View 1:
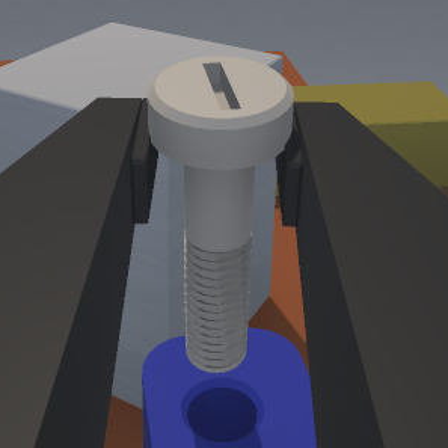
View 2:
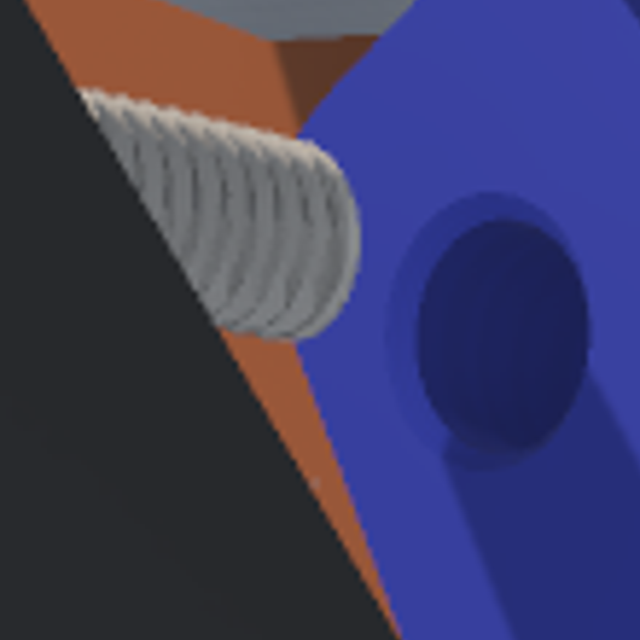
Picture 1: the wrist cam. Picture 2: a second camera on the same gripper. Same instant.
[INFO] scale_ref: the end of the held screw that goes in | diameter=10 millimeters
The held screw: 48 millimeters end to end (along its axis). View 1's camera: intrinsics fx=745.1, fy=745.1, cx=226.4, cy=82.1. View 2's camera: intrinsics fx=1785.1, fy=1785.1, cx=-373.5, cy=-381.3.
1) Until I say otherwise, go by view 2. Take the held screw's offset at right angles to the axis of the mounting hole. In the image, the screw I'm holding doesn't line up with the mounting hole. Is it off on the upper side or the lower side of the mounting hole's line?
upper

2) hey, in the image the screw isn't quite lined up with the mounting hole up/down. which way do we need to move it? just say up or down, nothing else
down

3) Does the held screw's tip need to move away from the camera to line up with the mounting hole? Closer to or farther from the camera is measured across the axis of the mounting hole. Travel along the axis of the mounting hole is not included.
no

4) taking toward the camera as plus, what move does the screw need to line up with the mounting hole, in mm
+2.3 mm

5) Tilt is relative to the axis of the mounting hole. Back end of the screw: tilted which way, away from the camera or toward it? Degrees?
Toward the camera, 4°

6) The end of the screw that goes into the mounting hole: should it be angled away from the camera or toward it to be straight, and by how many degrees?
Toward the camera, 4°

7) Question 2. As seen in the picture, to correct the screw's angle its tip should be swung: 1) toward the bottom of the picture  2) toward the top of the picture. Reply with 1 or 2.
1

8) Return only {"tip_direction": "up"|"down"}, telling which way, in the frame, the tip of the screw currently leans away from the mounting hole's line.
{"tip_direction": "up"}
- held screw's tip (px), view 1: [216, 349]
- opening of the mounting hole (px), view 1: [222, 408]
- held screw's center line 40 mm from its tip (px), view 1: [219, 135]
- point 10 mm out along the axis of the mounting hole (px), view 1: [223, 359]
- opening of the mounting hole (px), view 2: [481, 327]
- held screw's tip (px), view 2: [294, 241]
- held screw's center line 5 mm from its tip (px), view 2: [213, 222]
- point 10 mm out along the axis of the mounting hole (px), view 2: [317, 270]
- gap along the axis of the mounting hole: 9.9 mm
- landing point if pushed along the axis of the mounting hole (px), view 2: [453, 296]
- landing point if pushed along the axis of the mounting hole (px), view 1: [215, 398]

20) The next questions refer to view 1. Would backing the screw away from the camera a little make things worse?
Yes

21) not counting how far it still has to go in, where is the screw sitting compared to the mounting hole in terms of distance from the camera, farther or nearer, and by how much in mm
farther, 2.2 mm
